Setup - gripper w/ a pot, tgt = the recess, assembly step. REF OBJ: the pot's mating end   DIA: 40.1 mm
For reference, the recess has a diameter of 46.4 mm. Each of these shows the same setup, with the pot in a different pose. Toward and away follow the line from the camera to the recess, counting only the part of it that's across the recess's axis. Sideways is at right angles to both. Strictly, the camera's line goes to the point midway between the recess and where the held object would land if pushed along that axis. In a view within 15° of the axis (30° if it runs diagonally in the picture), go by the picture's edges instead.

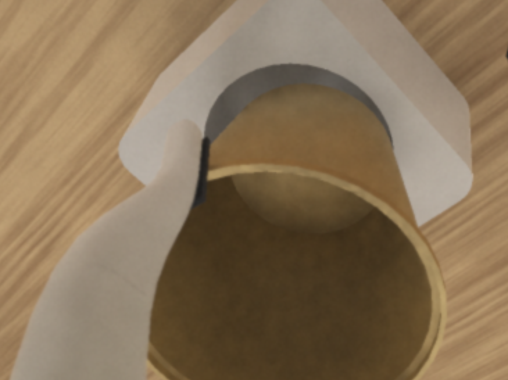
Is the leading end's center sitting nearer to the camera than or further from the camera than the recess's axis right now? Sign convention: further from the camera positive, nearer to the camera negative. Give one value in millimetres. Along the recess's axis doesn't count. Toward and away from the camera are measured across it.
-1.3
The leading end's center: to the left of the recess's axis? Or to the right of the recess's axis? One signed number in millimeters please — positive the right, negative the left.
3.1
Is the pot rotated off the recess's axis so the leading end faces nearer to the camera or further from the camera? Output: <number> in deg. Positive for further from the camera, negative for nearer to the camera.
3
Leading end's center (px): [308, 164]
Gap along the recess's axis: 5.1 mm

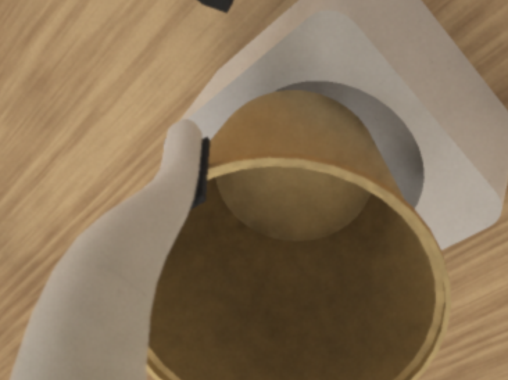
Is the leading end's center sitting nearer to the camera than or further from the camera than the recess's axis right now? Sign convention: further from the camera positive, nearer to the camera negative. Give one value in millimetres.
-0.3
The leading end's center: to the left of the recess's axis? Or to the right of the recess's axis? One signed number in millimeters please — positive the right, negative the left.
-7.3
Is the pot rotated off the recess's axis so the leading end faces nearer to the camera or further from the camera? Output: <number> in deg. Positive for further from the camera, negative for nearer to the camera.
14
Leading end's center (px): [295, 171]
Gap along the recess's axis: 8.1 mm
